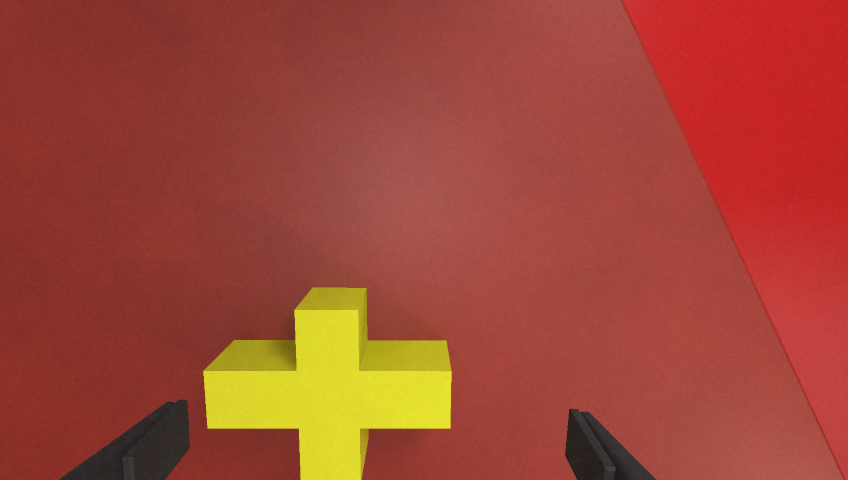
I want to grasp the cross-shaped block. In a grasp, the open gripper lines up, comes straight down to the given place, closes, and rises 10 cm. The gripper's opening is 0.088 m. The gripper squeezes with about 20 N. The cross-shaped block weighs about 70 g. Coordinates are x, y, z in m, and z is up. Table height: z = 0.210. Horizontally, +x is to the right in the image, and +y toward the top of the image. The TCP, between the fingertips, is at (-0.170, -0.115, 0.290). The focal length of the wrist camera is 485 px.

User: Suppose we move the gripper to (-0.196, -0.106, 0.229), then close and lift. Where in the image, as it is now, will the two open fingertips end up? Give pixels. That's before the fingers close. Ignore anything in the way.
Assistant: (193, 308) and (442, 314)

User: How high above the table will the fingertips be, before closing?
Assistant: 0.019 m

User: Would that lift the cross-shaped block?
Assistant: Yes

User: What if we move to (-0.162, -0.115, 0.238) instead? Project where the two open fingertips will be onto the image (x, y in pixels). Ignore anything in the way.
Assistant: (287, 339) and (545, 346)

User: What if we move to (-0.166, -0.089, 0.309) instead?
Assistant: (156, 347) and (626, 359)
